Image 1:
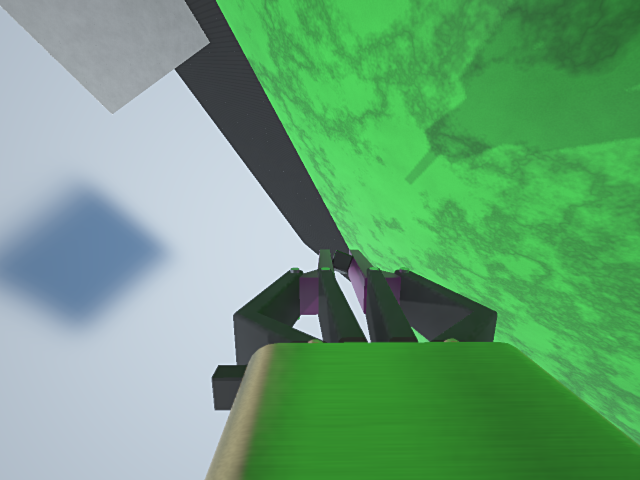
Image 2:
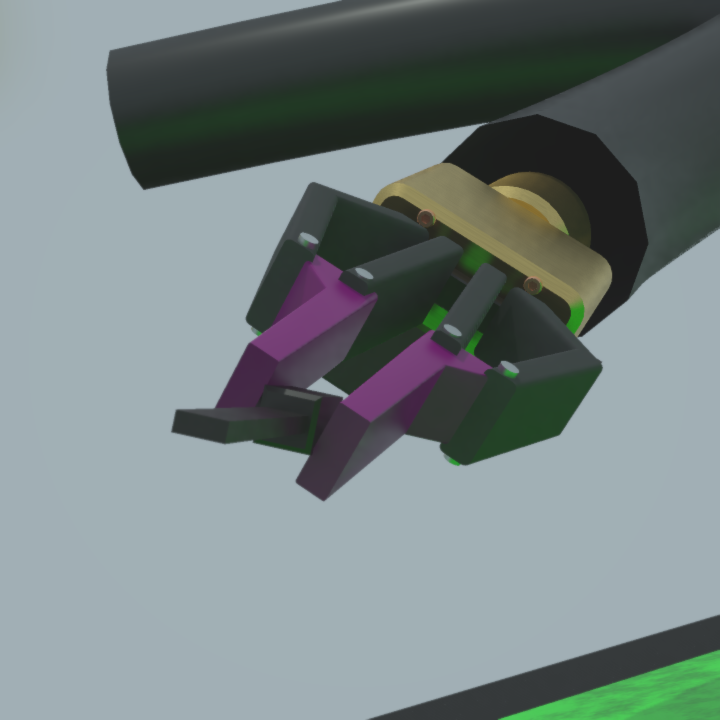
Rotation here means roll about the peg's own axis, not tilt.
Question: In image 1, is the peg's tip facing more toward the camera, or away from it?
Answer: Away
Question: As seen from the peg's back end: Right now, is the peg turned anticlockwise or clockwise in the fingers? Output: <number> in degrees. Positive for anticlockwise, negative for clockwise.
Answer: -21
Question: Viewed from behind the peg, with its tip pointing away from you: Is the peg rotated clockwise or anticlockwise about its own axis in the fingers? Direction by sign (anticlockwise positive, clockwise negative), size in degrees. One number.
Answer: -21
